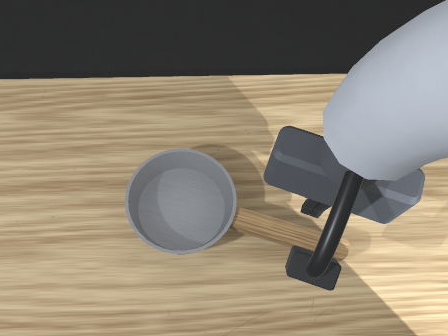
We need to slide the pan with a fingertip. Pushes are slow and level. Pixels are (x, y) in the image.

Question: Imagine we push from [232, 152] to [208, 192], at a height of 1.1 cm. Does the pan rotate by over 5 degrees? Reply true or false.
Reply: false
